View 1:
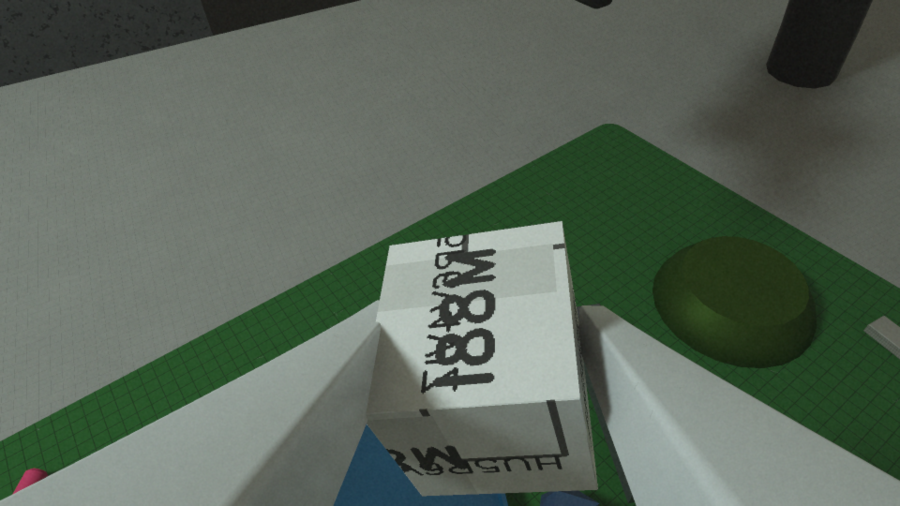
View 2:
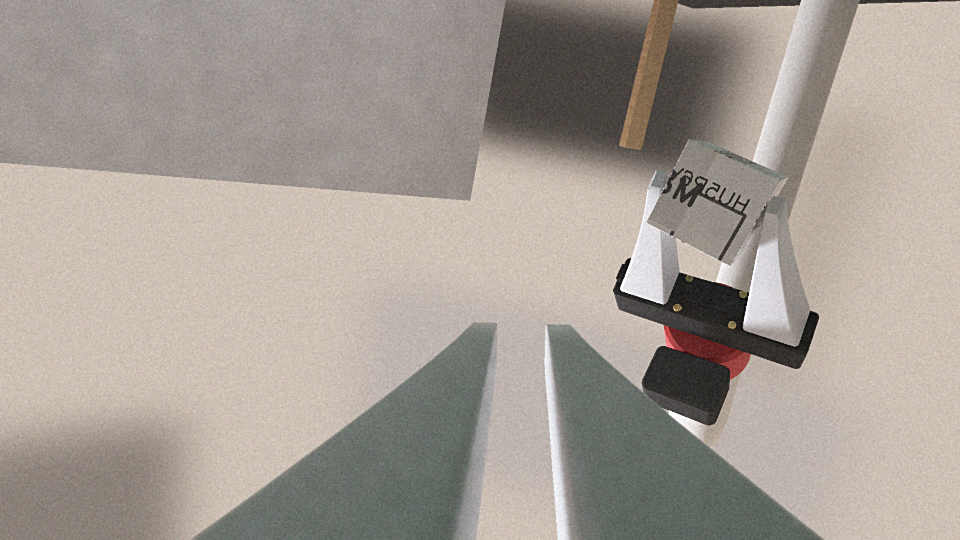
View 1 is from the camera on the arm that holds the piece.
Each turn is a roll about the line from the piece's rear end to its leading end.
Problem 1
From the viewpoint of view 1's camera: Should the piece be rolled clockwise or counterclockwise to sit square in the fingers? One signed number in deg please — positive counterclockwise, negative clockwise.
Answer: -13

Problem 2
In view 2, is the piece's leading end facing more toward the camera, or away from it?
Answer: Toward
